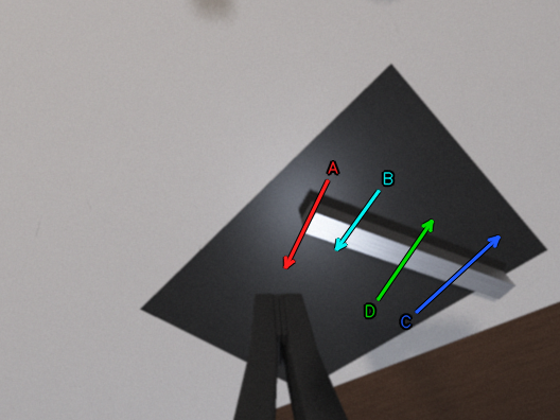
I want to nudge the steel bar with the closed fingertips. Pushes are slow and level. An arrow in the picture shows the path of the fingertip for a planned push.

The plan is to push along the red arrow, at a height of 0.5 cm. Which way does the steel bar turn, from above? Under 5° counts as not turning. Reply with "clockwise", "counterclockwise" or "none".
counterclockwise

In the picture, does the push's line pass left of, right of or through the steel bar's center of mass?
Left of it
